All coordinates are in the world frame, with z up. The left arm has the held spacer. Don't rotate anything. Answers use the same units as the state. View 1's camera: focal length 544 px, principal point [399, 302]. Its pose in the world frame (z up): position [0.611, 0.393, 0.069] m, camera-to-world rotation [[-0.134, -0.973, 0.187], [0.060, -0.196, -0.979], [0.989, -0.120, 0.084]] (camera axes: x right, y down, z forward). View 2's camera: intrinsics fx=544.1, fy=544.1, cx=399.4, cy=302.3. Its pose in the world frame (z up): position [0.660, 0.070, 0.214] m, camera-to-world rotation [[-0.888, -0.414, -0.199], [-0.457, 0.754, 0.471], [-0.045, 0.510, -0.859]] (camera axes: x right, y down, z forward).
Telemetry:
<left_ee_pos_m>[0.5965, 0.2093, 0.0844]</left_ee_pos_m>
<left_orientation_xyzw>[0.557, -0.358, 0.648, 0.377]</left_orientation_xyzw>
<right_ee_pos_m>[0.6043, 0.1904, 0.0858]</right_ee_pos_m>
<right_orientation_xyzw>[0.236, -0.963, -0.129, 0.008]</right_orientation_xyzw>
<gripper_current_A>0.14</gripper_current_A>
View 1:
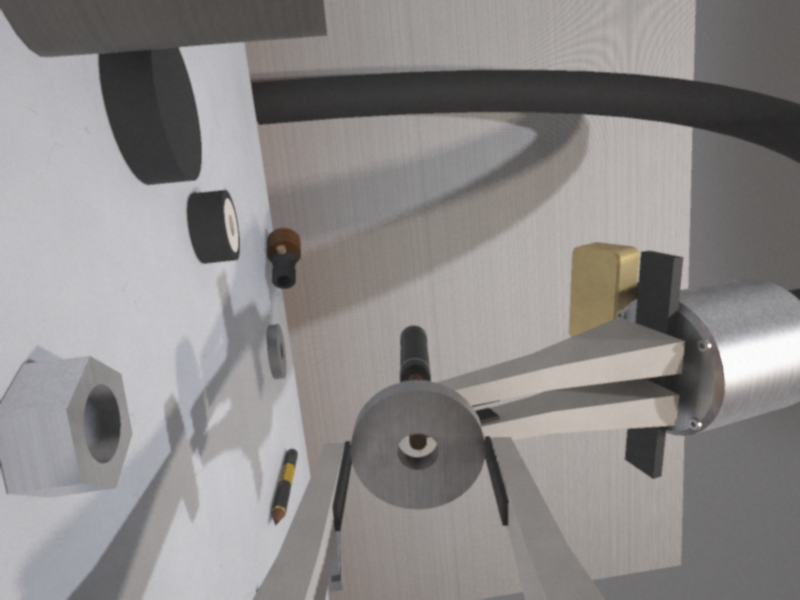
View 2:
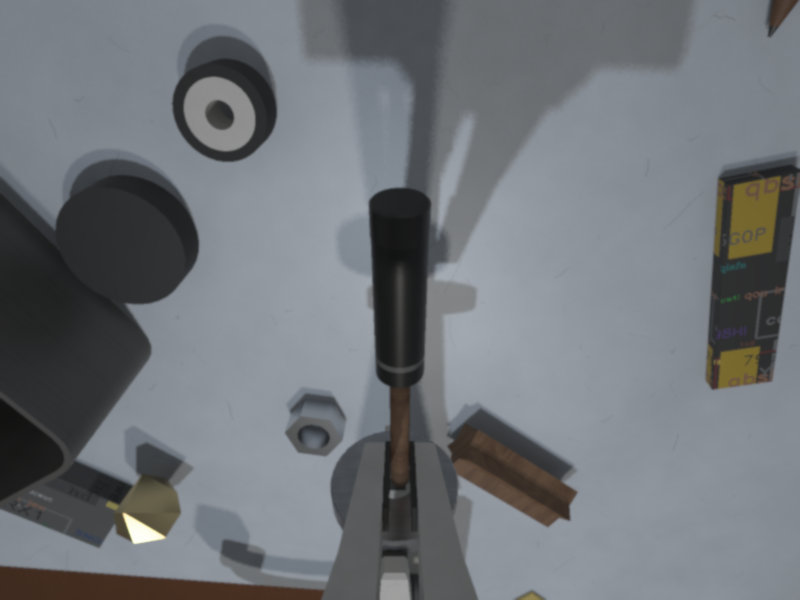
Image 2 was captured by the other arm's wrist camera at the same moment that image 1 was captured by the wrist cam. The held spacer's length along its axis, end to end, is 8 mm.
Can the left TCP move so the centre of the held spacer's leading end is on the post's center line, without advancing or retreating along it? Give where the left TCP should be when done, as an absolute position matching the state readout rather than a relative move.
[0.5948, 0.2085, 0.0845]

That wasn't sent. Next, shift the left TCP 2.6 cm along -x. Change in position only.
[-0.0260, 0.0000, 0.0000]
